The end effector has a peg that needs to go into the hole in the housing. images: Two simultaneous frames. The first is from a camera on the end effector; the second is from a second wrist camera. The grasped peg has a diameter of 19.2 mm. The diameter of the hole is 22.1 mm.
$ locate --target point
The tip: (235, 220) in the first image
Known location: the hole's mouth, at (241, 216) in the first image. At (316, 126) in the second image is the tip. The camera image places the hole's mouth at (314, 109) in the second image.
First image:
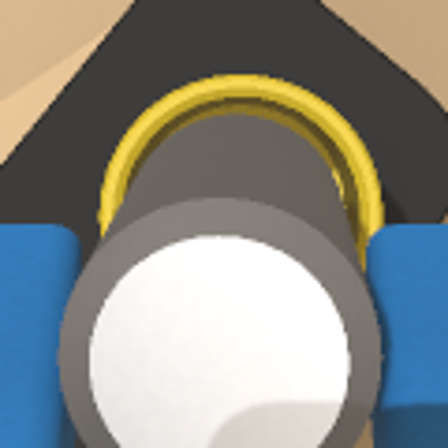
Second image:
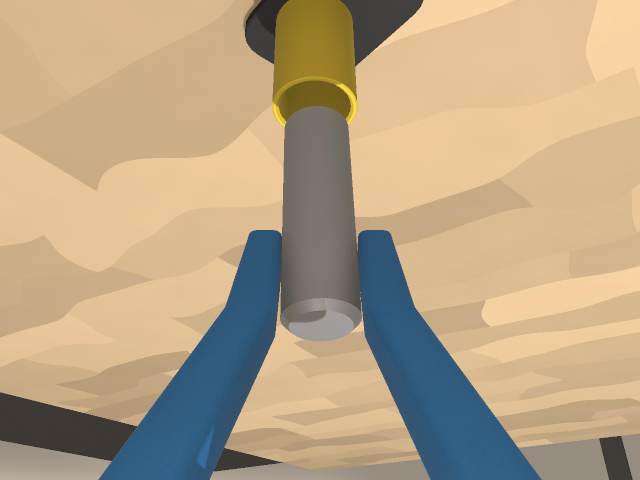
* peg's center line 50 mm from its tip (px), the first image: (224, 315)
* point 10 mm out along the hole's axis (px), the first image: (241, 219)
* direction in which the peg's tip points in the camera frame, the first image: [0.02, -0.14, 0.99]
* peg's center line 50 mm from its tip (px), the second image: (319, 265)
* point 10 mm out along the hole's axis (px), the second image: (314, 134)
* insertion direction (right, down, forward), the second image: [-0.01, -0.86, 0.51]
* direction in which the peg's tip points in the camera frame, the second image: [-0.02, -0.81, 0.59]
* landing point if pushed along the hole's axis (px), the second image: (316, 108)
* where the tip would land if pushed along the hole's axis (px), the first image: (236, 217)

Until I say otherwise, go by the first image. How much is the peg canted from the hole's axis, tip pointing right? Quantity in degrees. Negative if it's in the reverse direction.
0.7

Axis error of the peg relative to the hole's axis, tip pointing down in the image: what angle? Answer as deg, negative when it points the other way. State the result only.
-5.6

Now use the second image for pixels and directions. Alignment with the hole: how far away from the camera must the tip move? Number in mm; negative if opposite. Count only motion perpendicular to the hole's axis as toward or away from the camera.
0.1

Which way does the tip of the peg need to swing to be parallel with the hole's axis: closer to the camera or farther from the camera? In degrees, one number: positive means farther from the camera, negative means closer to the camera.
-5.6

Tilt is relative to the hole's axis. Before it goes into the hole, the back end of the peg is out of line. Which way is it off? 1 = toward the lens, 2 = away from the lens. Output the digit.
1
